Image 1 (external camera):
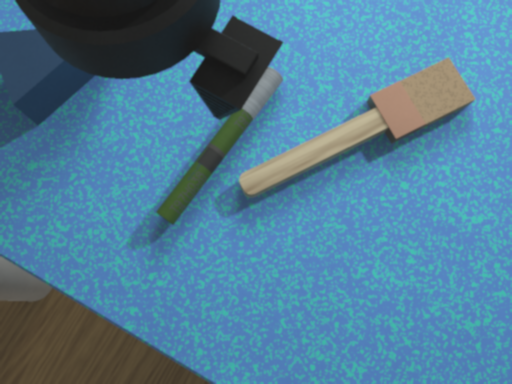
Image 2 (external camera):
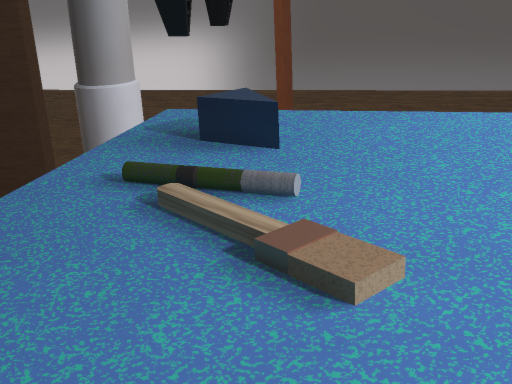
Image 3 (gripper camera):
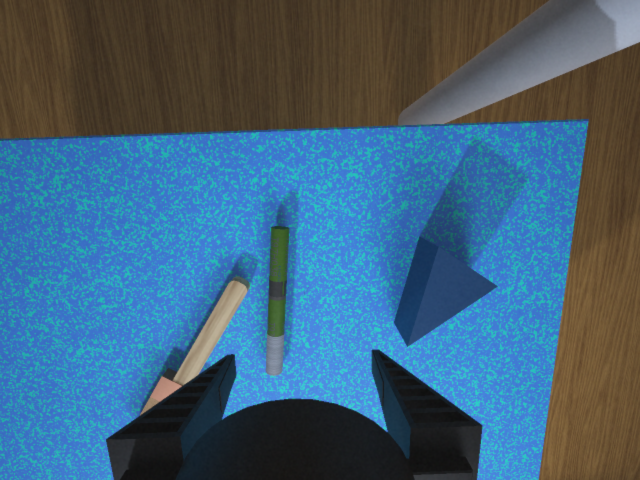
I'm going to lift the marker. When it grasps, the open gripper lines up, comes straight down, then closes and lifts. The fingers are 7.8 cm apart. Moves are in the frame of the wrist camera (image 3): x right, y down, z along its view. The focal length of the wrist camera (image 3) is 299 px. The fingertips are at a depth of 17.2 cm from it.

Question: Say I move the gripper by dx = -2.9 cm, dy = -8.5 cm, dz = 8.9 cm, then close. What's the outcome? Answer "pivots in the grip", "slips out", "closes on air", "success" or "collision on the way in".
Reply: success

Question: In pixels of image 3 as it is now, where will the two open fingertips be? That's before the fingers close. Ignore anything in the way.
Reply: [231, 224] and [321, 222]
